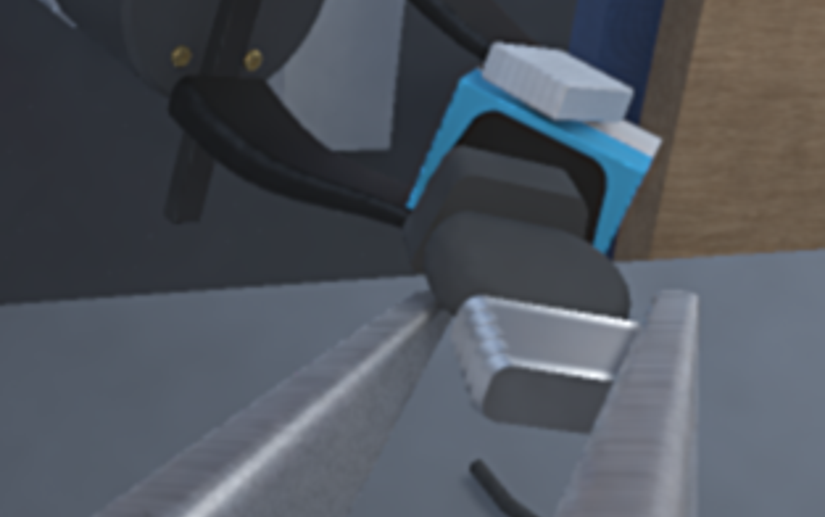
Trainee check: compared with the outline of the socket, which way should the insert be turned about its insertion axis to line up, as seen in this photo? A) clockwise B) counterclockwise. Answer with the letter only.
A

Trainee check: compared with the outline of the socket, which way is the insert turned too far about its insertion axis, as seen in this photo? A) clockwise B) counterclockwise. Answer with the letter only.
B

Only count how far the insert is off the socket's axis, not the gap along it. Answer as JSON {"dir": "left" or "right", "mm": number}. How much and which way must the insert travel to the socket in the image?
{"dir": "right", "mm": 3.4}

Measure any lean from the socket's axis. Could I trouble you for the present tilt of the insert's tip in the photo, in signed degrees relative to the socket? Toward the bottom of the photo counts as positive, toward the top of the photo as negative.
-11°

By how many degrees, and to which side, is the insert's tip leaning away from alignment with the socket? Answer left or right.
24 degrees, left

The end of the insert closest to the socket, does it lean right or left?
It leans left.
